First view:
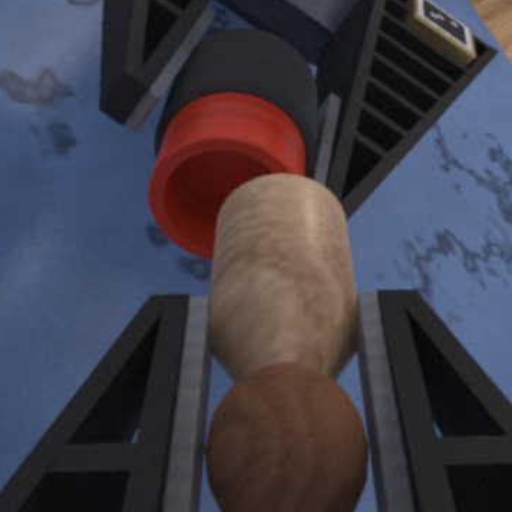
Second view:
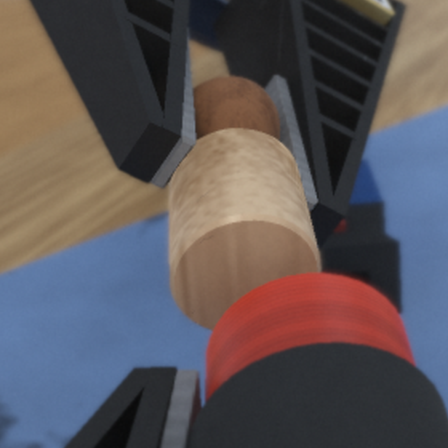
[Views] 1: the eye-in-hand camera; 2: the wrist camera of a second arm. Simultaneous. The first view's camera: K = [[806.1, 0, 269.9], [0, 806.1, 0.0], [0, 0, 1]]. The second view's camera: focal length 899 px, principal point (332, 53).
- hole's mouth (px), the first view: (224, 202)
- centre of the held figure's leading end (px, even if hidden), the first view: (281, 226)
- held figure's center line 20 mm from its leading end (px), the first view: (284, 348)
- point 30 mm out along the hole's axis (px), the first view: (190, 389)
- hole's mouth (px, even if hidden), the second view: (307, 354)
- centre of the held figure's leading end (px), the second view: (246, 279)
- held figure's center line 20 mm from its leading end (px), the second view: (233, 176)
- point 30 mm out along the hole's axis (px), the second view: (285, 200)
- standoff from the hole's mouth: 6.1 mm
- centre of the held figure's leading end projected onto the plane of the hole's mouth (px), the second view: (249, 316)
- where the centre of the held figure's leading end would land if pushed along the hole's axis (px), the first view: (283, 196)
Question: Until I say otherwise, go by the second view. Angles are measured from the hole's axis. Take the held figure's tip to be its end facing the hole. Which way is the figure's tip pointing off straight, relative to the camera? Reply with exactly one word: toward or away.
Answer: away
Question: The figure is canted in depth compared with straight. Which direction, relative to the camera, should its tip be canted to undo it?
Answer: Toward the camera
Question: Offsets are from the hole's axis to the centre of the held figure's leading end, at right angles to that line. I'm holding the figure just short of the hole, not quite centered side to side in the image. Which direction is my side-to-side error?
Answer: Leftward.
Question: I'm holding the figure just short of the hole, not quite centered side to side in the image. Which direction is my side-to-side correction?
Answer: Rightward.
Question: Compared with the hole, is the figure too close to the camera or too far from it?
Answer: Too close
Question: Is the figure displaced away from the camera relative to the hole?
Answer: No
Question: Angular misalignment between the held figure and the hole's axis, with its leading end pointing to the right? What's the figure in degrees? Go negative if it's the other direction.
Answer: 2
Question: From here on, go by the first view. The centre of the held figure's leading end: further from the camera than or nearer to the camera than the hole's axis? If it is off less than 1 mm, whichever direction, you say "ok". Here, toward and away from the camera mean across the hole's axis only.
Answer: nearer
